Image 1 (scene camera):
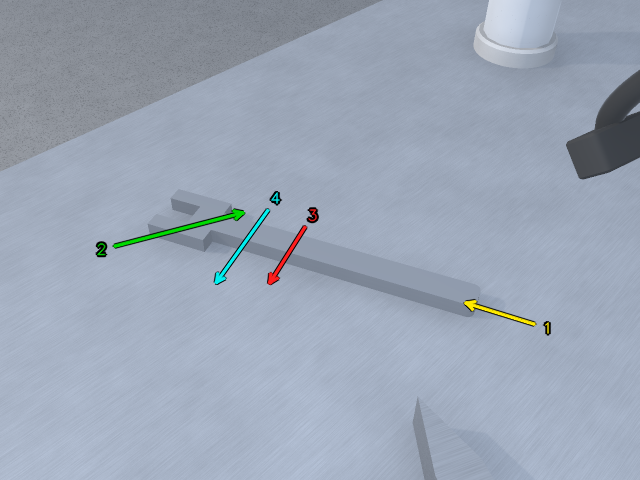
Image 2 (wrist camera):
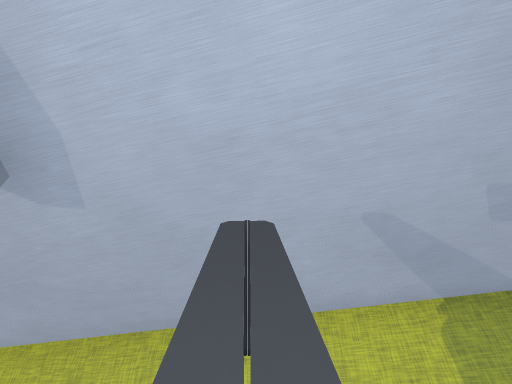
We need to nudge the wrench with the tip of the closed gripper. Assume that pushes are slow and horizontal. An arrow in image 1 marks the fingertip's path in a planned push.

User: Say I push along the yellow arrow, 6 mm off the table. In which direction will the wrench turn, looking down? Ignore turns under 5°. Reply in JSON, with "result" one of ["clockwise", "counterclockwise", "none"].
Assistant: {"result": "none"}
